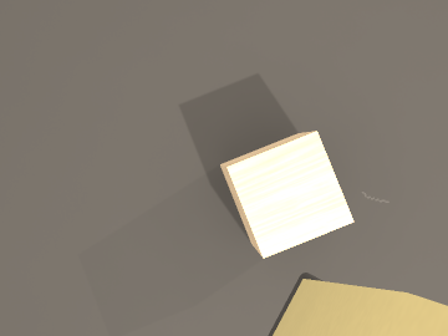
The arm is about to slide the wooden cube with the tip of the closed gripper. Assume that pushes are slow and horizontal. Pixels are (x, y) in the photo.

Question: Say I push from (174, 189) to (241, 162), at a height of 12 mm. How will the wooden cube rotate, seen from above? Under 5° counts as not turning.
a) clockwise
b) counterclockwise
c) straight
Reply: a
